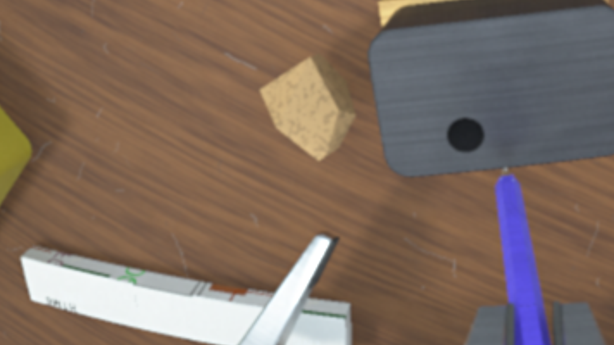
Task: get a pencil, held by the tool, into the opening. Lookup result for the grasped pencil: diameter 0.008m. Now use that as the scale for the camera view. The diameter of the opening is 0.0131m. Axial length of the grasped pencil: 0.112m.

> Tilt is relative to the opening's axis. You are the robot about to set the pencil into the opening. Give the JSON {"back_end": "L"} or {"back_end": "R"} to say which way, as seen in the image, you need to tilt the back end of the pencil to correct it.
{"back_end": "L"}
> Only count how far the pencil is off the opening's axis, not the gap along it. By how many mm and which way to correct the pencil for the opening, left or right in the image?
13.8 mm left
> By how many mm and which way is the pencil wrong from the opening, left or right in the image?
13.8 mm right
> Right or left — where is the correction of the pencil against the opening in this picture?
Left
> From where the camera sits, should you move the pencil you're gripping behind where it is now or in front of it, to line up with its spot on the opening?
In front
